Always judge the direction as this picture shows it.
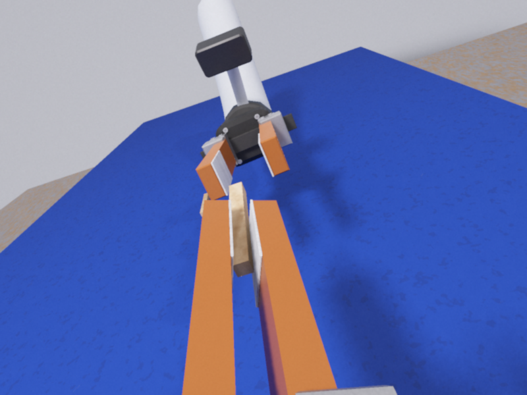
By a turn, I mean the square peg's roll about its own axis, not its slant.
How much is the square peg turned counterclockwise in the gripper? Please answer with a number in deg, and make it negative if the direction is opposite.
23
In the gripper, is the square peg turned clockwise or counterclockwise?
counterclockwise
